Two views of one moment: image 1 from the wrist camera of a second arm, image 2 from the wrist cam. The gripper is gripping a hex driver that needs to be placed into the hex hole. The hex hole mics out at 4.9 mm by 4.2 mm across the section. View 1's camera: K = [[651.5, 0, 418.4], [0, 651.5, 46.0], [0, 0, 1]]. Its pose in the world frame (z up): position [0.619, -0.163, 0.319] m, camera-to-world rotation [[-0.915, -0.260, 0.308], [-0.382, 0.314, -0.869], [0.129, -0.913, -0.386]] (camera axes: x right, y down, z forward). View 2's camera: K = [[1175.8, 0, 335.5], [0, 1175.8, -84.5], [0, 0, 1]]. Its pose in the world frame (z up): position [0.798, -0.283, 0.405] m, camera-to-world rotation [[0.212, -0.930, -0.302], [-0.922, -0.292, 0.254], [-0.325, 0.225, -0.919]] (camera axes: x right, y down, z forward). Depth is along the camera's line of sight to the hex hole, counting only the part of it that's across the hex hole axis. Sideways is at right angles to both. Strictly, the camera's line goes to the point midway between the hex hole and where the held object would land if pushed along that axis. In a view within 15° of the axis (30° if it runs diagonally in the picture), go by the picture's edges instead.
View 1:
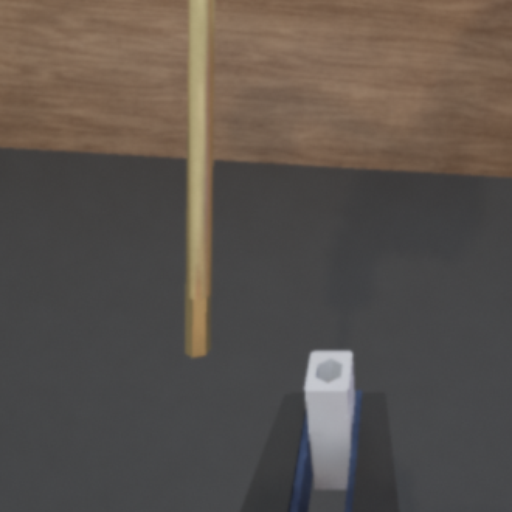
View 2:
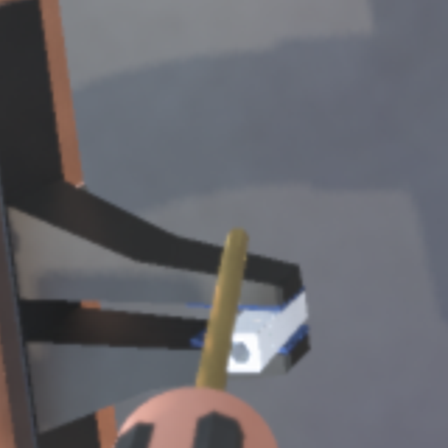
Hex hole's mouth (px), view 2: (240, 352)
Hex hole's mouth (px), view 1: (329, 370)
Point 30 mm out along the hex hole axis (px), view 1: (318, 222)
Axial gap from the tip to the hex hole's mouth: 0.0008 m
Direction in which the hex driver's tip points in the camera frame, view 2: [-0.02, -0.08, 1.00]
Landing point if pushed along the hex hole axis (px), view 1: (198, 356)
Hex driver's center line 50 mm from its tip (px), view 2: (215, 361)
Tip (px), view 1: (197, 352)
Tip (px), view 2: (237, 237)
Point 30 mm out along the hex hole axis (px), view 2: (163, 434)

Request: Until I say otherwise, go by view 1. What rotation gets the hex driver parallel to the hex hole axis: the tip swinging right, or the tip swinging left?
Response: Right

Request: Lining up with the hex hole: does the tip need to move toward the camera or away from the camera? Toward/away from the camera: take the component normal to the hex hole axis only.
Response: Toward

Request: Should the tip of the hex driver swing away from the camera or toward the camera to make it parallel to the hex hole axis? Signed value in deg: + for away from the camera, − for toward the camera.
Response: 20
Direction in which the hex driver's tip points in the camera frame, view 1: [-0.02, 1.00, 0.03]
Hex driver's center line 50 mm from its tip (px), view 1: (201, 56)
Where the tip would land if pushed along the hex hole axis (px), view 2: (239, 235)

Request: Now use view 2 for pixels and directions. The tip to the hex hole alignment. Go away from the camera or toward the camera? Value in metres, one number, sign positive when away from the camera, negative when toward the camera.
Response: 0.0165

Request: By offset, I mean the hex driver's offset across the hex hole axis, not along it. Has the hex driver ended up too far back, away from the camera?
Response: No
